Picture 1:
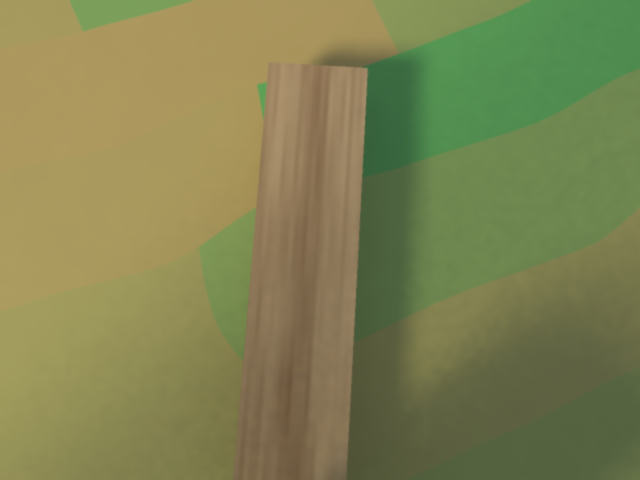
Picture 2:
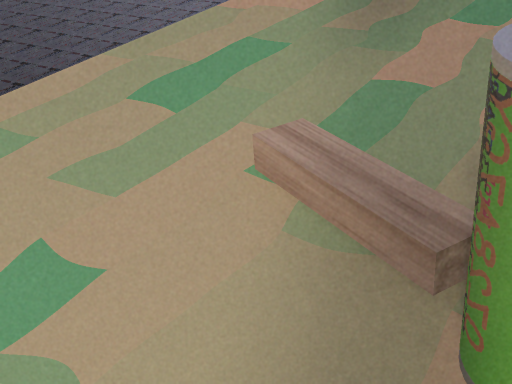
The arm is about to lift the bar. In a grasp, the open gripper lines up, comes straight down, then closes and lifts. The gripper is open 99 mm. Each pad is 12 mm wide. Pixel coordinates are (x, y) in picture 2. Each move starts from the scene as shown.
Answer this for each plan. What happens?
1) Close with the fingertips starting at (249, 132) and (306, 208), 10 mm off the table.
It slips out as the fingers close.
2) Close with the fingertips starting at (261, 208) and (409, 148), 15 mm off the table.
It's held firmly, and lifts cleanly.
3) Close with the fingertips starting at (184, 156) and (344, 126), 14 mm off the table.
It slips out as the fingers close.
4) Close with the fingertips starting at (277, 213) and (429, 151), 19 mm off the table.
It's held firmly, and lifts cleanly.
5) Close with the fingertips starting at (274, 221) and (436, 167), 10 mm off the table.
It's held firmly, and lifts cleanly.
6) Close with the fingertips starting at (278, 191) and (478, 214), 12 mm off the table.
It slips out as the fingers close.
